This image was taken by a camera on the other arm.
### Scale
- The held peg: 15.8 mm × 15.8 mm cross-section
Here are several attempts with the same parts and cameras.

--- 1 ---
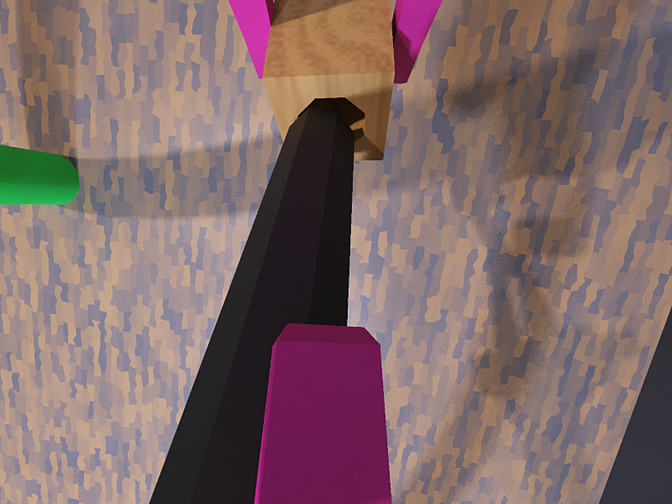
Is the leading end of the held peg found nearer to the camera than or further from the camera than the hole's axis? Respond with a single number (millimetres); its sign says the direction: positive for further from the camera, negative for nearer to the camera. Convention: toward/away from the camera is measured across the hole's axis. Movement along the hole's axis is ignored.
1.4

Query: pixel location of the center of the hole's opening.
[332, 125]

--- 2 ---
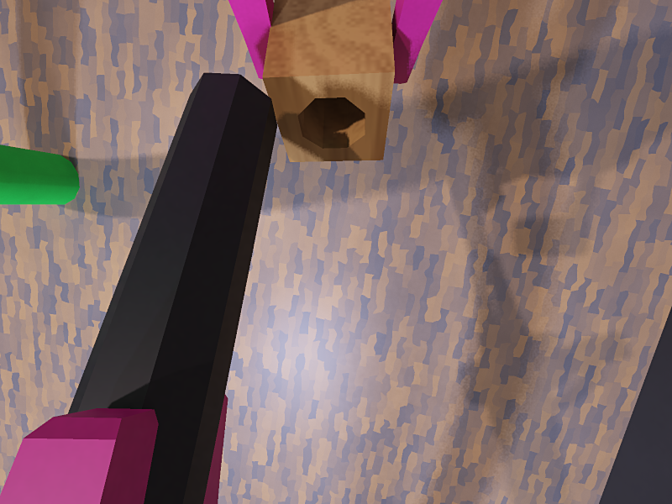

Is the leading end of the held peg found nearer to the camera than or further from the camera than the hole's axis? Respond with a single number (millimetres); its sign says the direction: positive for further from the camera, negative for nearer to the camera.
-7.4

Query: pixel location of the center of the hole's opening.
[332, 125]

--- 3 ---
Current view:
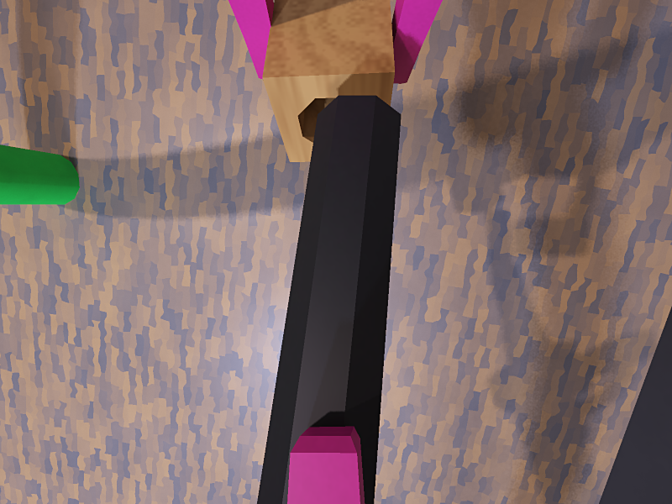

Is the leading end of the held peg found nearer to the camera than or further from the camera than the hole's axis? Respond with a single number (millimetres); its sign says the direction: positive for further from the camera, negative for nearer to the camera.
-11.5

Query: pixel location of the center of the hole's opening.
[332, 125]

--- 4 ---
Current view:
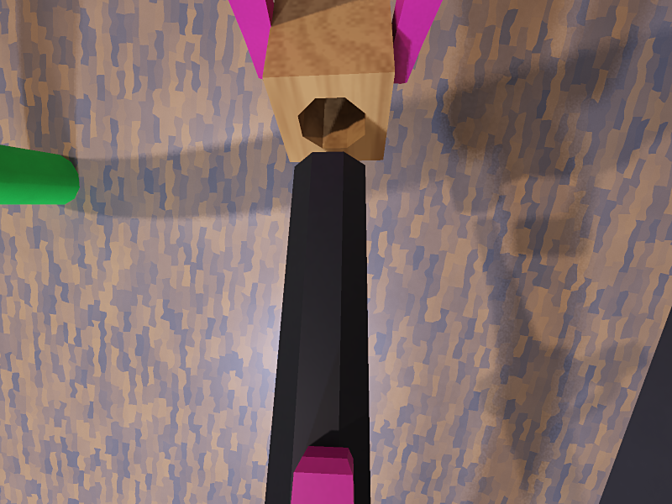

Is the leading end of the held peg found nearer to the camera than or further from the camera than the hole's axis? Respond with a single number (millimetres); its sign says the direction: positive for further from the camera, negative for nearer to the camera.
0.0

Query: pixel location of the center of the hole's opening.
[332, 125]
